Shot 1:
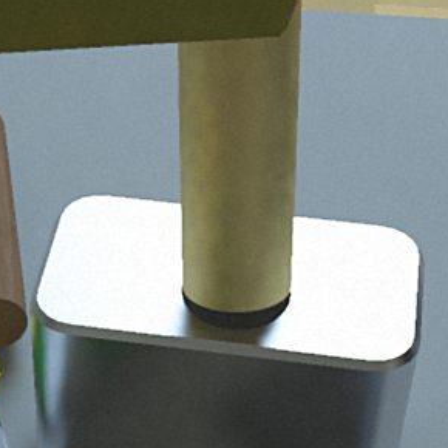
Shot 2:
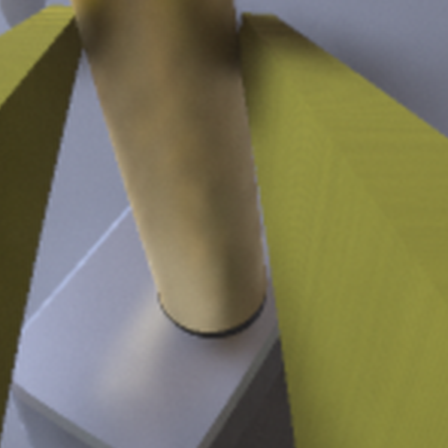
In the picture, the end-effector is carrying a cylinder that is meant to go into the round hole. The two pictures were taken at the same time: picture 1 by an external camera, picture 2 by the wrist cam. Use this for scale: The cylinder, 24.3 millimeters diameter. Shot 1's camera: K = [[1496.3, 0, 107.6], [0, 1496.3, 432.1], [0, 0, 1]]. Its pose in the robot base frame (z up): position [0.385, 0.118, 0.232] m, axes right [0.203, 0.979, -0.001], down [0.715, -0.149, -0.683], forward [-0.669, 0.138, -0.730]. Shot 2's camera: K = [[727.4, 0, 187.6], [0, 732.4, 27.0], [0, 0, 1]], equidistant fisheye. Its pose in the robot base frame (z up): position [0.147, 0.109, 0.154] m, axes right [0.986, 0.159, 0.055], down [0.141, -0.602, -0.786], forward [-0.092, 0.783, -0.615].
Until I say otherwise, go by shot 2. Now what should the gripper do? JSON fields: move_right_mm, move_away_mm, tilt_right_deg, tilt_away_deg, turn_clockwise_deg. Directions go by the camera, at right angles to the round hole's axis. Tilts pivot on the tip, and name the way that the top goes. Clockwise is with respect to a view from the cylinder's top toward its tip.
{"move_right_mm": 0.0, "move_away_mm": 0.0, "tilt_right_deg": 11, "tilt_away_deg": 0, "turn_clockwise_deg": 0}
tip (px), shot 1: [236, 283]
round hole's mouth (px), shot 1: [236, 292]
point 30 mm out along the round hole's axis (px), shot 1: [244, 183]
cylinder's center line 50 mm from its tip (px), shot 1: [238, 67]
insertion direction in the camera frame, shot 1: [0.00, 0.68, 0.73]
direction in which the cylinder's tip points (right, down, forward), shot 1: [0.04, 0.81, 0.58]
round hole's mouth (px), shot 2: [212, 291]
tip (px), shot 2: [212, 285]
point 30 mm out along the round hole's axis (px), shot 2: [224, 210]
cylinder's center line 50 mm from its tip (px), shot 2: [179, 126]
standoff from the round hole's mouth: 3 mm
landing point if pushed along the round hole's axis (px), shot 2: [212, 291]
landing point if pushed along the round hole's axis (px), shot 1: [236, 292]
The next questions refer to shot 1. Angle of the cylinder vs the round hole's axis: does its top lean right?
no
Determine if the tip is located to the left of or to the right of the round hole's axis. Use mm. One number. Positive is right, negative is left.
0
